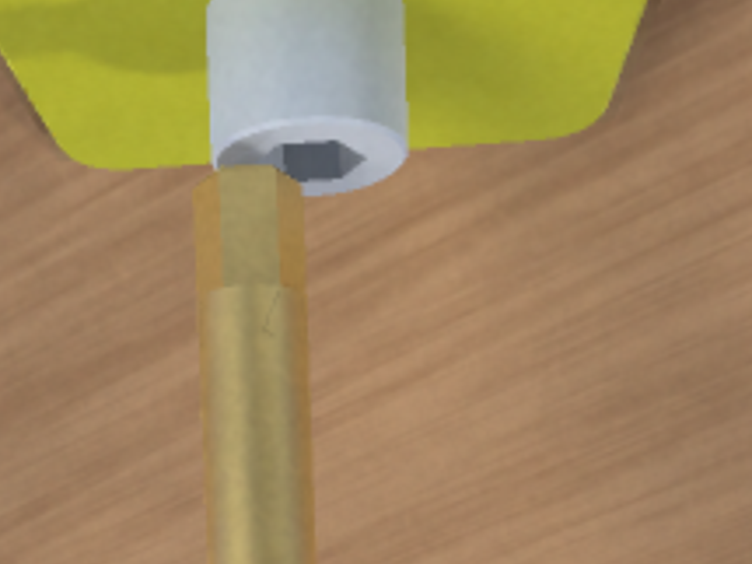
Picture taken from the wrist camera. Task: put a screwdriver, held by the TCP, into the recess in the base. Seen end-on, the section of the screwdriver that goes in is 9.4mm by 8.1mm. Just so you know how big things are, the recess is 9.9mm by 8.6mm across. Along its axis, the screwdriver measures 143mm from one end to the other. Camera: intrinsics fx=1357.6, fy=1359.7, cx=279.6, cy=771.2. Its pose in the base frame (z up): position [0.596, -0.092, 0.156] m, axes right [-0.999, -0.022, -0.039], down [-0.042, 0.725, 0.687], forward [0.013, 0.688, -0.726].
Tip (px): [247, 180]
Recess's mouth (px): [309, 162]
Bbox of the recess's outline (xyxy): [255, 140, 364, 182]
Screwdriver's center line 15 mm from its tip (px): [254, 360]
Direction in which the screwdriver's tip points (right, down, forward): [-0.04, -1.00, -0.06]
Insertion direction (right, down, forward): [-0.04, -1.00, -0.06]
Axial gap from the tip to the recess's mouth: 1.8 mm
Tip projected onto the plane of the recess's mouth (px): [246, 159]
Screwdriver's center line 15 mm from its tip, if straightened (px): [254, 360]
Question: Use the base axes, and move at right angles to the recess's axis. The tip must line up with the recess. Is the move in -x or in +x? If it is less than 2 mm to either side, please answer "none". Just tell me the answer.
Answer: -x
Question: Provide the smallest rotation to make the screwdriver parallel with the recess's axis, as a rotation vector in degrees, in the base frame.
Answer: [0, 0, 0]
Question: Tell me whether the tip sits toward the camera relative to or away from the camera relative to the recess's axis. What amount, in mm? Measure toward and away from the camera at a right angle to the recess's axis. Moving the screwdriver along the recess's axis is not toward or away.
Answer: 1.4 mm toward
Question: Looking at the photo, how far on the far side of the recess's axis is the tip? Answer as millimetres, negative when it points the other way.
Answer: -1.4
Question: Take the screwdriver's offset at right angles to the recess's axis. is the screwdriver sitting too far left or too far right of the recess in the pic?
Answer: too far left
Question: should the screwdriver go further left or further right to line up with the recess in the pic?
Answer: further right
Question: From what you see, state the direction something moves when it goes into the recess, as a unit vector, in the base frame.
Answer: [0.08, -0.76, -0.64]
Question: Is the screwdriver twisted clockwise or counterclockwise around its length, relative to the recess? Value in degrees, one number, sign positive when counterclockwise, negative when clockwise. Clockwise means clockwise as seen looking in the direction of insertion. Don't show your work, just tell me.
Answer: -5
